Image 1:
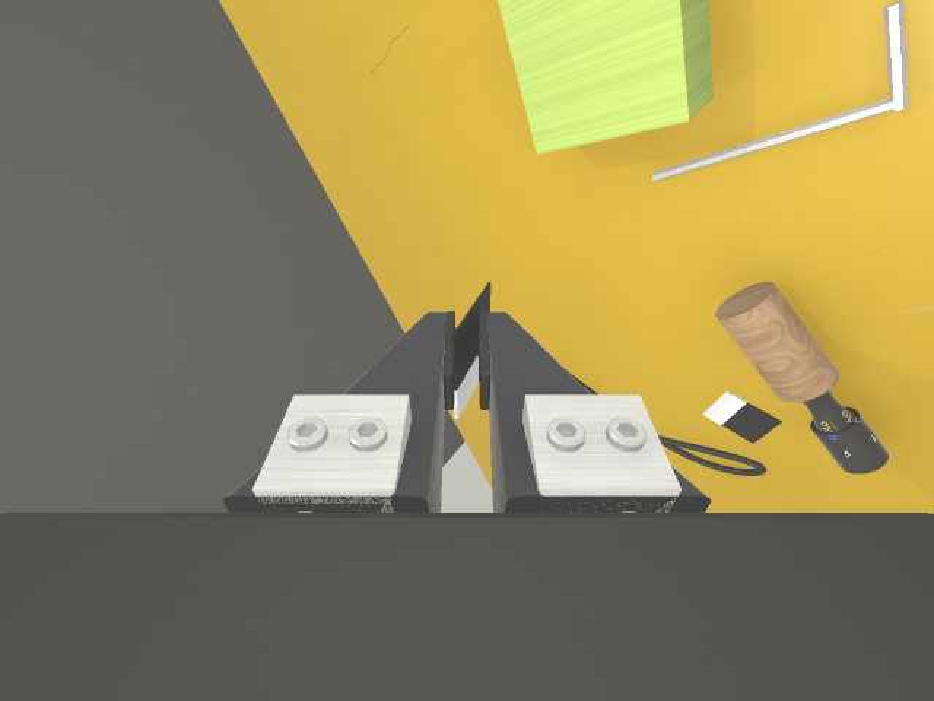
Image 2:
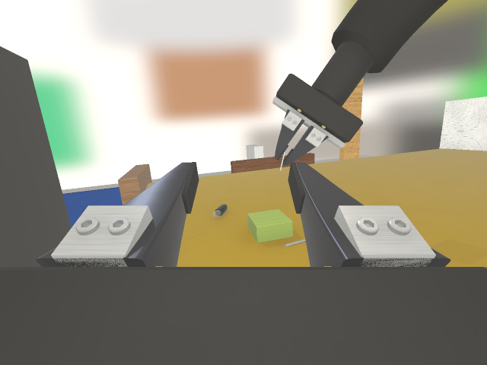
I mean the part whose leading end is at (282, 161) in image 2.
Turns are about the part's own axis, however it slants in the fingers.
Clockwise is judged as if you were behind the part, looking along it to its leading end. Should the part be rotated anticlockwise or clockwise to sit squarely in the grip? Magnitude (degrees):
anticlockwise, 22°

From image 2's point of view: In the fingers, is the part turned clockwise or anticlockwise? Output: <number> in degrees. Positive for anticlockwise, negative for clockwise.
22

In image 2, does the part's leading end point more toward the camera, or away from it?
toward

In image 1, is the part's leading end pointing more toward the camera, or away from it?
away

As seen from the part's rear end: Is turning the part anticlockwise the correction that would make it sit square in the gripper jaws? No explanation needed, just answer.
yes

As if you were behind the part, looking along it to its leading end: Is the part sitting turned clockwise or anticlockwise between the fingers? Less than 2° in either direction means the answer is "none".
clockwise
